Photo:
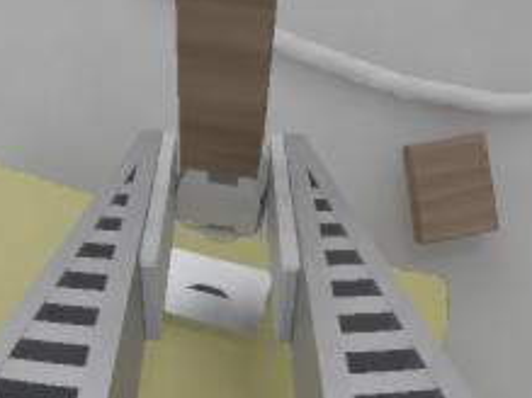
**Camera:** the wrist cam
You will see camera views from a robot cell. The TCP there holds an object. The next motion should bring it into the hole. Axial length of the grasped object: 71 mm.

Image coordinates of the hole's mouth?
(210, 289)
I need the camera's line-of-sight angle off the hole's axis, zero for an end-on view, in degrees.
24
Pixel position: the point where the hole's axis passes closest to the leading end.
(210, 265)
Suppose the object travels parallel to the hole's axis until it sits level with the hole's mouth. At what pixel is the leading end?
(219, 267)
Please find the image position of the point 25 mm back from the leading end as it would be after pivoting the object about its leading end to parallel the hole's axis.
(221, 167)
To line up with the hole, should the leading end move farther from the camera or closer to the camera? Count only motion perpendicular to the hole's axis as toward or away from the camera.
Closer
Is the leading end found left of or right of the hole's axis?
Right
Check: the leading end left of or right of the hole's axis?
Right
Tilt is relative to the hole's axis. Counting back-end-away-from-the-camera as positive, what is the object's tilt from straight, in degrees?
4 degrees
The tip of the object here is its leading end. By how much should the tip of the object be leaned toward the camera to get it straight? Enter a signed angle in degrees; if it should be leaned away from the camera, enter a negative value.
-4°
